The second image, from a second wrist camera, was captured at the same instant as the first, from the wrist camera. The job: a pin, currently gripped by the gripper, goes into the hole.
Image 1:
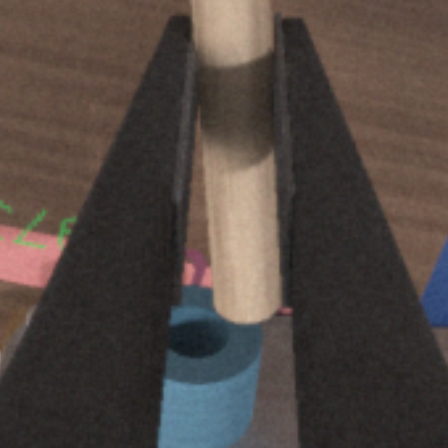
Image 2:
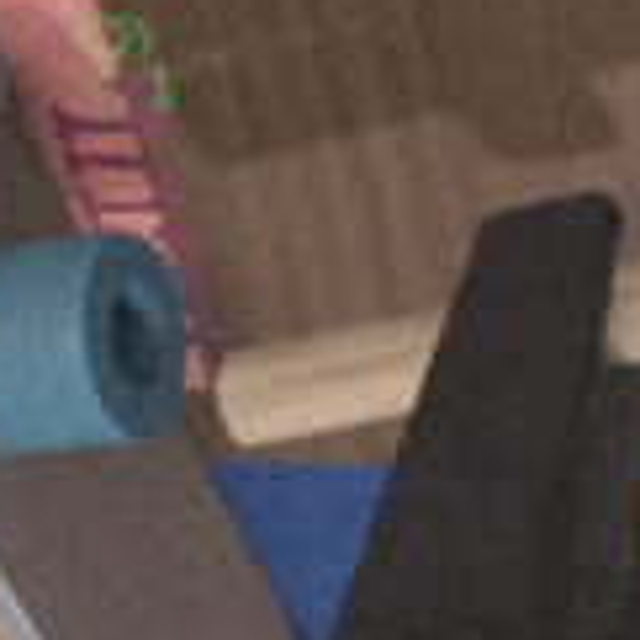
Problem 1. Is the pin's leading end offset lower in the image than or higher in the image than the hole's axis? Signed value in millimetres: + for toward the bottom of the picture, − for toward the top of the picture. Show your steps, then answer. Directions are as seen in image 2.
Leading end at (245, 398), hole at (137, 334)
Gap along the axis ≈ 7.6 mm
Pushed straight in, it lands at (154, 407)
Its miss has a component of 74.1 px toward the bottom of the picture
Scale that way ≈ 12.99 px/mm
Offset = 74.1 / 12.99 = 5.7 mm
Answer: 5.7
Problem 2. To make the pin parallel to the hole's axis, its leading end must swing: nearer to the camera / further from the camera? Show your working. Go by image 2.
If it were straight, the pin would be seen about 64° from end-on
It's seen about 59° from end-on
Its tail end leans 64 - 59 = 5° nearer to the camera, so its leading end points further from the camera
Answer: Nearer
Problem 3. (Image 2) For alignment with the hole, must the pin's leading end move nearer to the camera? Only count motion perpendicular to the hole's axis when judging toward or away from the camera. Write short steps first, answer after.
Image 2: leading end at (245, 398), hole at (137, 334)
Image 1: leading end at (247, 299), hole at (194, 331)
Let g be the gap along the axis, d the offset away from image 2's camera, and s the offset downward in image 2
s ≈ 5.7 mm
In image 2 it looks 7.4 mm out along the axis: 0.88 g + 0.47 d - 0.01 s = 7.4
In image 1 it looks 5.5 mm across the axis (right is positive): 0.62 d + 0.78 s = 5.5
Solving: g = 7.6 mm, d = 1.7 mm
Answer: Yes
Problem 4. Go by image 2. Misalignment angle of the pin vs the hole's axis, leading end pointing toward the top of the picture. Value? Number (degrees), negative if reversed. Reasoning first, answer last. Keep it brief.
Leading end at (245, 398)
30 mm back along its center line: (599, 319)
If it were straight, that would be at (617, 360)
The difference has a component of 43.1 px toward the top of the picture
At about 13.54 px/mm, that's 43.1 / 13.54 = 3.2 mm
Its tail end leans asin(3.2 / 30) = 6° that way, so its leading end points toward the bottom of the picture
Answer: -6
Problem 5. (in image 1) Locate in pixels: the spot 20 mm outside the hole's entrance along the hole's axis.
(208, 191)
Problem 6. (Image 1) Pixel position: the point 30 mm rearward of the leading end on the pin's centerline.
(234, 64)
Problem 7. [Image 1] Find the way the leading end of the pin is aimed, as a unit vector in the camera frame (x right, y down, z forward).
[0.05, 0.89, 0.46]
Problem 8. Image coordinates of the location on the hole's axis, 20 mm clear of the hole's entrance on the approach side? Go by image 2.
(381, 308)
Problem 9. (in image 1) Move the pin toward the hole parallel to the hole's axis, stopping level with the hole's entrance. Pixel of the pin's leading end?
(240, 350)
